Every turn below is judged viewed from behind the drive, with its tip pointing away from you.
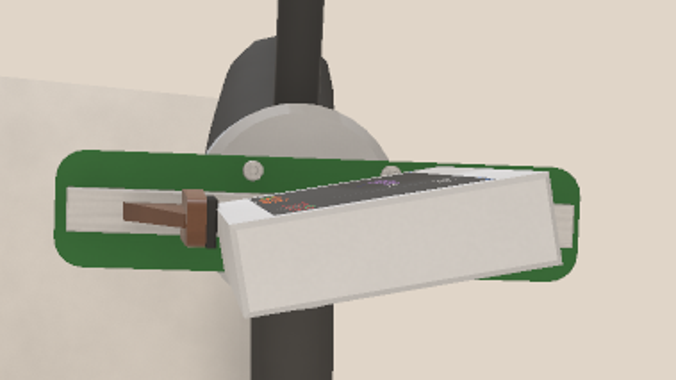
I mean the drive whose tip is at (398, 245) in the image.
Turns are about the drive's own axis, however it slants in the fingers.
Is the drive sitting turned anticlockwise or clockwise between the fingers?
clockwise

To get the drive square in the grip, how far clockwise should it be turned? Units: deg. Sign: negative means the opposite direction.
-11
